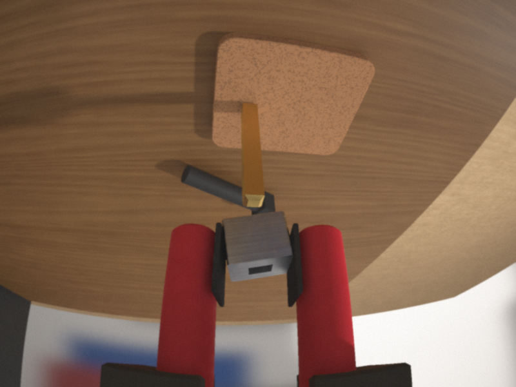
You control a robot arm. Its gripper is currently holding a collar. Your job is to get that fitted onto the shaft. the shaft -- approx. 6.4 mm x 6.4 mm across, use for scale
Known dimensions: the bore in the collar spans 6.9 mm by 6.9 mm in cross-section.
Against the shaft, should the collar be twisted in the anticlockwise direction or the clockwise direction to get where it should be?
clockwise
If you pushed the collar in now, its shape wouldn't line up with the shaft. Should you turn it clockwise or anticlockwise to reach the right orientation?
Turn it clockwise.
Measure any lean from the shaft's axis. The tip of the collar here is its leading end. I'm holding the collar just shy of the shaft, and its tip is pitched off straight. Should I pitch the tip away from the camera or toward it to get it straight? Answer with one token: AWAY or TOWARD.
AWAY
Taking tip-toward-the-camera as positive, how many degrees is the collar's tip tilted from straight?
4 degrees
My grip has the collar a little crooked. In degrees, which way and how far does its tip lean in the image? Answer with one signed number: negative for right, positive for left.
7°
